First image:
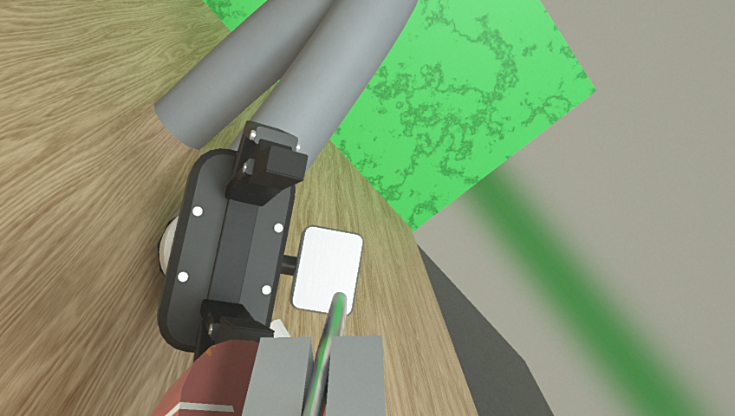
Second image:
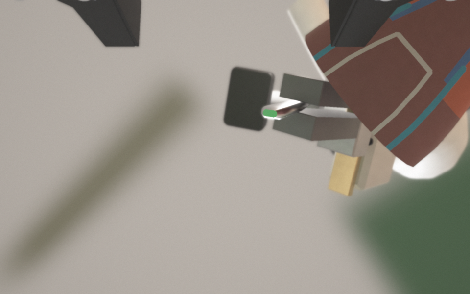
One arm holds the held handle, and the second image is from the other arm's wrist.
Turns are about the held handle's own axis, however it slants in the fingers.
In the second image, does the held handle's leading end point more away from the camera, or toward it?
Toward
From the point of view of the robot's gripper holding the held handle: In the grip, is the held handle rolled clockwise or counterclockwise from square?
Clockwise
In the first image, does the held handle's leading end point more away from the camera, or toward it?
Away
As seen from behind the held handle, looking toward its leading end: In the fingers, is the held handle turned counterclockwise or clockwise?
Clockwise
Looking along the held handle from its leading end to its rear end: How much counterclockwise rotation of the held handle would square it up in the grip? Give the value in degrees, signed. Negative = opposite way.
-5
